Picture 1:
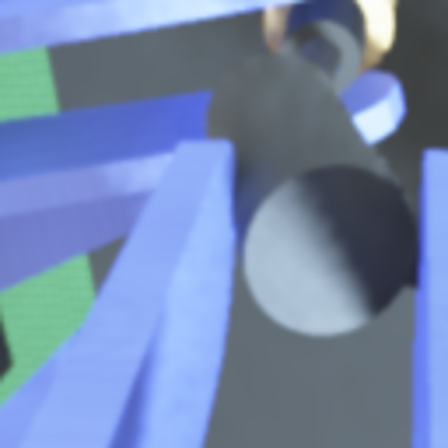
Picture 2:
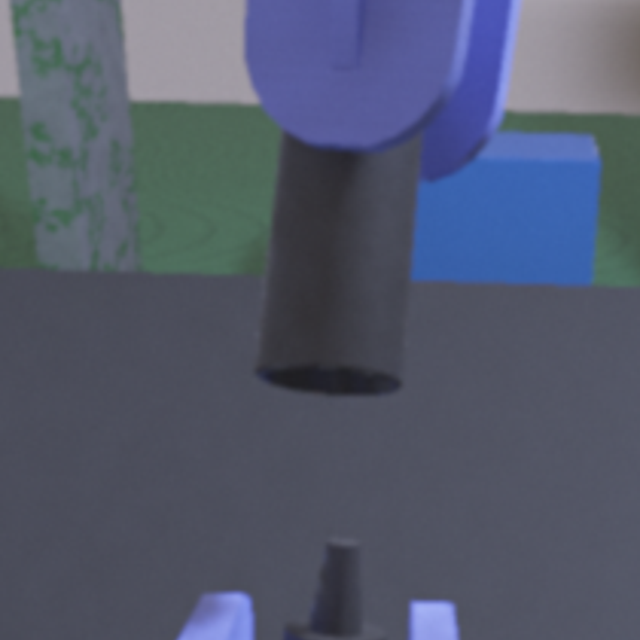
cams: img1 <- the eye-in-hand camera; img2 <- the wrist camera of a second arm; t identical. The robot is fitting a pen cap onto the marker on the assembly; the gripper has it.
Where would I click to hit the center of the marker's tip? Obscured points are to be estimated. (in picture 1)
(315, 85)

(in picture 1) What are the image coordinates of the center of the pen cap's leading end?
(272, 118)

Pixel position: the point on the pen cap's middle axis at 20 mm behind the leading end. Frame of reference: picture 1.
(298, 175)

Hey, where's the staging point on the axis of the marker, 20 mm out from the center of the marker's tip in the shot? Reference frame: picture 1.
(302, 146)

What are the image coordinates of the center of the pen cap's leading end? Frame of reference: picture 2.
(328, 382)

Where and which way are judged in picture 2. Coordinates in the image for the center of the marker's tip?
(343, 541)

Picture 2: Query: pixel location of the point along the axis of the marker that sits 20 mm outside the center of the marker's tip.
(361, 363)

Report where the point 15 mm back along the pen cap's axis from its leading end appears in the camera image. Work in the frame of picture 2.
(341, 251)

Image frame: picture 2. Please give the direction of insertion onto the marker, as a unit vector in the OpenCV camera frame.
[-0.10, 1.00, -0.02]

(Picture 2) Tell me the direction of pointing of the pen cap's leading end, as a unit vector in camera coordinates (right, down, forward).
[-0.07, 0.96, -0.27]

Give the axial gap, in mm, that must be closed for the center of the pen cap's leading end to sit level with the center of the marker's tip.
17.7 mm

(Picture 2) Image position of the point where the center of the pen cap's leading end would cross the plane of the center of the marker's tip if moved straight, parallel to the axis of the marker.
(312, 544)

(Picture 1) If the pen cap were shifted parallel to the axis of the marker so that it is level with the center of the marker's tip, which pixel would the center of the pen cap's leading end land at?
(286, 67)

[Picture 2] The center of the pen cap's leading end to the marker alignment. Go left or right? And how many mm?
Right, 3.4 mm

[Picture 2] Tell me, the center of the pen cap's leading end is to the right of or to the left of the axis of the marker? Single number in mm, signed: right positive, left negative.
-3.4

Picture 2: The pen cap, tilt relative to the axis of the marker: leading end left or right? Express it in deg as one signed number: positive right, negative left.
0.4

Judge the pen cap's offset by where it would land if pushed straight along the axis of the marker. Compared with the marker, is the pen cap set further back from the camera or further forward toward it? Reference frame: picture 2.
Further forward

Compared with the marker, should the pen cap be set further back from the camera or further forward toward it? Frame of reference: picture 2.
Further back

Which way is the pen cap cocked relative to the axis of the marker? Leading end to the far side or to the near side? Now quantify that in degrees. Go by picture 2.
Near side, 14.5 degrees

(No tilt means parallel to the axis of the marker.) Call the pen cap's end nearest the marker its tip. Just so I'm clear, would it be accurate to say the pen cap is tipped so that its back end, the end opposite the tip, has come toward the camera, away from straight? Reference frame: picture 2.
No

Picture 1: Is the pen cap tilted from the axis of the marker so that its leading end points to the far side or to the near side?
Far side
